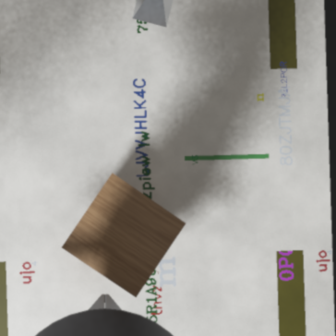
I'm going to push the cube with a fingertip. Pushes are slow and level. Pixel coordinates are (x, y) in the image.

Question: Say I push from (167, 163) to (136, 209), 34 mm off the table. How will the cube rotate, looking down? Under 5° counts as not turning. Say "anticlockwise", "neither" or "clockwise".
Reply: neither
